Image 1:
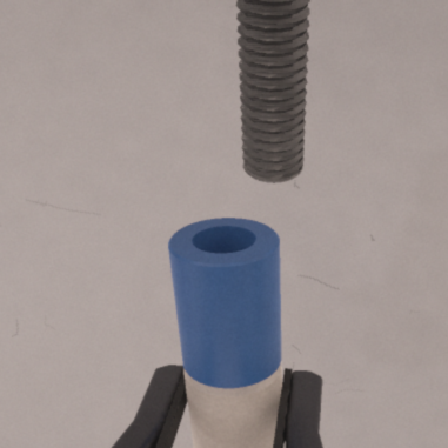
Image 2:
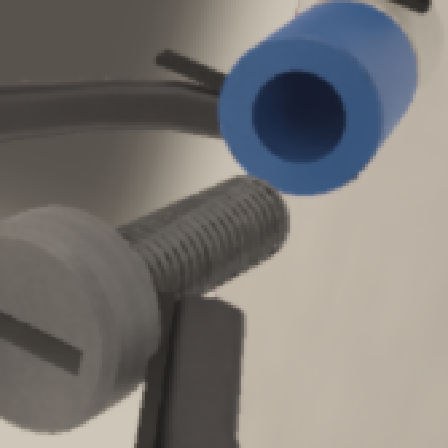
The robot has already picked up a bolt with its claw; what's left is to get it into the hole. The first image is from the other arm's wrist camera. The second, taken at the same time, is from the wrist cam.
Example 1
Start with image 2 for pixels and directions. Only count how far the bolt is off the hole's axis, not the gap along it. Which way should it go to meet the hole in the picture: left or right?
Right

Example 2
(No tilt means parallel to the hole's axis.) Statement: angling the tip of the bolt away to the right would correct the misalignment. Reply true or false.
false

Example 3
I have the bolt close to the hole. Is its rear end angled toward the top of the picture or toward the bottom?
Top

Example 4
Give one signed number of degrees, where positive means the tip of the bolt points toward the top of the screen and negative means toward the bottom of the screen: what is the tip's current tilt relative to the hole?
-2

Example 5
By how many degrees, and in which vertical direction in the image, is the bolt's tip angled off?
2° down

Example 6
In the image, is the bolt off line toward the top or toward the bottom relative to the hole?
Toward the bottom

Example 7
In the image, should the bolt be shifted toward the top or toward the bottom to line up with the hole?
Toward the top

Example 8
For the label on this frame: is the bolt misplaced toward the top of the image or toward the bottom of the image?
Bottom
